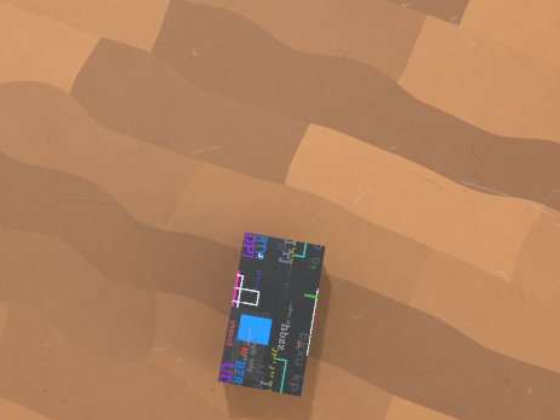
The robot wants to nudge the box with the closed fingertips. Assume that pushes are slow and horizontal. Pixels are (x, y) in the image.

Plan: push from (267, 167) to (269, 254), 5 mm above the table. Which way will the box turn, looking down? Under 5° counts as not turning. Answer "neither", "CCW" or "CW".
neither
